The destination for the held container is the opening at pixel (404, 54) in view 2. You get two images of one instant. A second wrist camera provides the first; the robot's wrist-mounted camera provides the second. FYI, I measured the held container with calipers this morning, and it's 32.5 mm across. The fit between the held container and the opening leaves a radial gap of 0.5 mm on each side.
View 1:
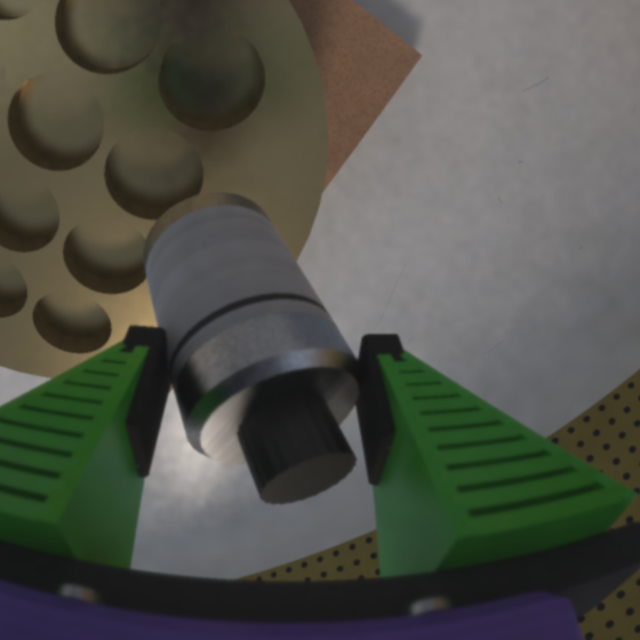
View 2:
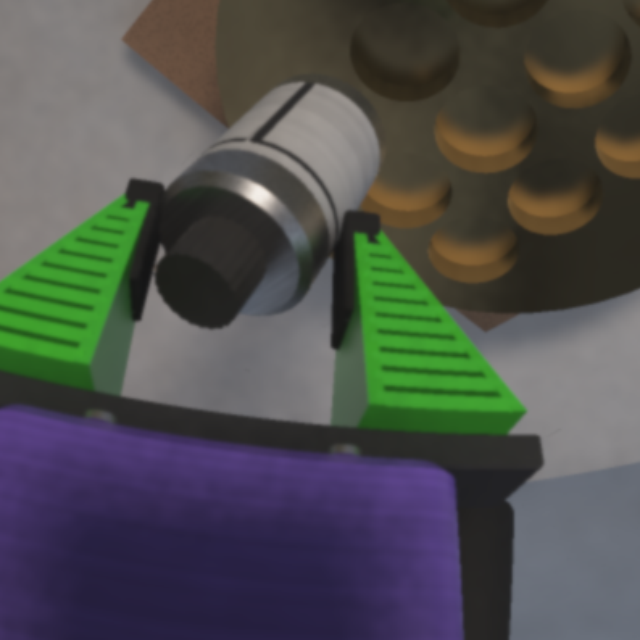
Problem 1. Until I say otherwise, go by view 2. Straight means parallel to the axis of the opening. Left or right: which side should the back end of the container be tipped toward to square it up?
Right
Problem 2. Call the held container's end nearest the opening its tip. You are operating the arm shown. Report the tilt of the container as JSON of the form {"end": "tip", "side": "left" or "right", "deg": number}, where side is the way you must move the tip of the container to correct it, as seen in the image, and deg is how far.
{"end": "tip", "side": "left", "deg": 11}
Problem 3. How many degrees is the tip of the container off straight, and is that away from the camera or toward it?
6°, away from the camera
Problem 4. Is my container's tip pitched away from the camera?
Yes.
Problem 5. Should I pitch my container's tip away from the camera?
No.
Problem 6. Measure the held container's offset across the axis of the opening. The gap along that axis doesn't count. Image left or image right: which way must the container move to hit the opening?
Image right
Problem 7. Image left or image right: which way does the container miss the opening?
Image left
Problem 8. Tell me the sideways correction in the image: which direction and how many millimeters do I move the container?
Right, 17 mm
